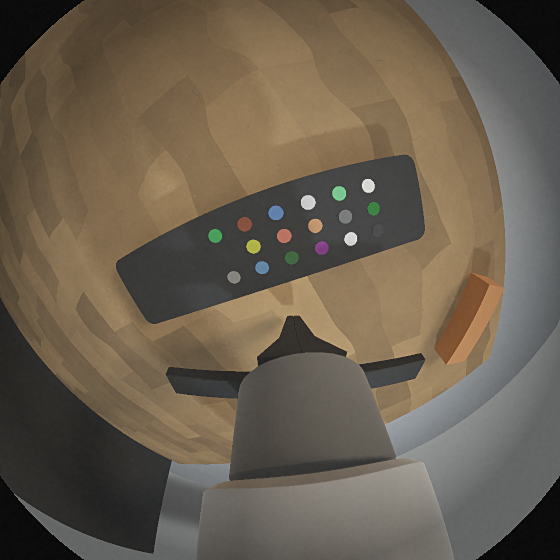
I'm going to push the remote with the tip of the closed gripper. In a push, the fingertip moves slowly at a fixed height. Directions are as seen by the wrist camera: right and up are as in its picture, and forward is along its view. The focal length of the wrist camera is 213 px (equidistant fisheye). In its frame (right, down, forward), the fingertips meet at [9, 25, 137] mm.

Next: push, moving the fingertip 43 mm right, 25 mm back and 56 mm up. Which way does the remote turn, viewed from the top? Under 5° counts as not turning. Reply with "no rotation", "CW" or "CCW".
CCW

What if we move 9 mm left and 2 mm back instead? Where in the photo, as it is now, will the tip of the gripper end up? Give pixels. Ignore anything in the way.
[279, 318]
